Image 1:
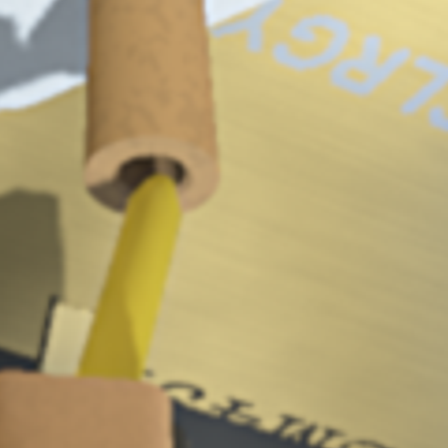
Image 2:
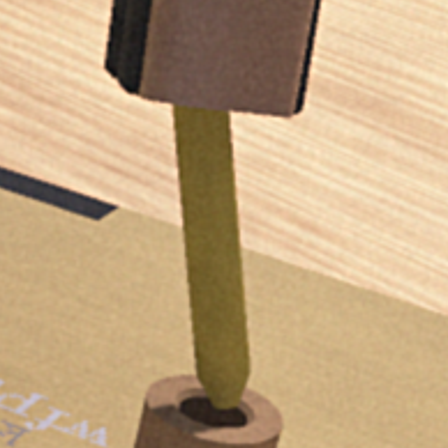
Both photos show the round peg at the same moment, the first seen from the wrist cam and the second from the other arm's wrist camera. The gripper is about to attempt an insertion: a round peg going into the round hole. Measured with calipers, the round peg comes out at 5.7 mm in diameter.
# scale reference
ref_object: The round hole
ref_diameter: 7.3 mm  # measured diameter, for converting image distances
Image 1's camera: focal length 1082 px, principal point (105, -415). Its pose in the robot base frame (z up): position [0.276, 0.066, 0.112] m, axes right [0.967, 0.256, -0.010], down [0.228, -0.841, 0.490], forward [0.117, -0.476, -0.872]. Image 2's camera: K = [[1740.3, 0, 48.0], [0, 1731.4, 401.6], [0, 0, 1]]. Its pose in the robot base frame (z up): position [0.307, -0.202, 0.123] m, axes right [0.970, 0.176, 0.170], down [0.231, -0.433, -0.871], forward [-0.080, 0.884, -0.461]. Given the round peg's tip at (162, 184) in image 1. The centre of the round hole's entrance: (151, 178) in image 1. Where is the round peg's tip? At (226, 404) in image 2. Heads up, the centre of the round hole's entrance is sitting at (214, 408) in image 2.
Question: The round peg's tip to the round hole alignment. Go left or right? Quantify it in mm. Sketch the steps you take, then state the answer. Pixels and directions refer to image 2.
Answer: Tip at (226, 404), round hole at (214, 408)
Gap along the axis ≈ 0.6 mm
Pushed straight in, it lands at (225, 409)
Its miss has a component of 10.6 px right
Scale that way ≈ 9.72 px/mm
Offset = 10.6 / 9.72 = 1.1 mm
Final answer: Left, 1.1 mm
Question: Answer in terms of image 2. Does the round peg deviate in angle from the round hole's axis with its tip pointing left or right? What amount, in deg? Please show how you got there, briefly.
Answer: Tip at (226, 404)
20 mm back along its center line: (210, 215)
If it were straight, that would be at (270, 227)
The difference has a component of 62.1 px left
At about 10.14 px/mm, that's 62.1 / 10.14 = 6.1 mm
Its back end leans asin(6.1 / 20) = 18° that way, so its tip points right
Final answer: Right, 18°
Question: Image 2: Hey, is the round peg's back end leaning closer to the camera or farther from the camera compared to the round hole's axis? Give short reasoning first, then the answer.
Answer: If it were straight, the round peg would be seen about 64° from end-on
It's seen about 73° from end-on
Its back end leans 73 - 64 = 9° farther from the camera, so its tip points closer to the camera
Final answer: Farther
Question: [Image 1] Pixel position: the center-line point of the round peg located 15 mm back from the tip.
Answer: (126, 312)
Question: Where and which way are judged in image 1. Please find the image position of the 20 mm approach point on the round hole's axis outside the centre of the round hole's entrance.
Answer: (157, 393)
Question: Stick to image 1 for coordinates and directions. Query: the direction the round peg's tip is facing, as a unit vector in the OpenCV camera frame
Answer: [0.27, -0.28, 0.92]
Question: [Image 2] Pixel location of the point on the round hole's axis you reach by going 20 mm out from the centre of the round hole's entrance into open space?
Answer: (258, 231)
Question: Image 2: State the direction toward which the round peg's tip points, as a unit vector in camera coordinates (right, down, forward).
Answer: [0.11, 0.95, 0.29]
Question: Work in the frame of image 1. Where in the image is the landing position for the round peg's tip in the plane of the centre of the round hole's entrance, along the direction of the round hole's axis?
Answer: (162, 179)
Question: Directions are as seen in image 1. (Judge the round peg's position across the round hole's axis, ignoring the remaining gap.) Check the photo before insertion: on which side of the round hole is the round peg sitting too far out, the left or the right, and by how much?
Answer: The right, 1.1 mm
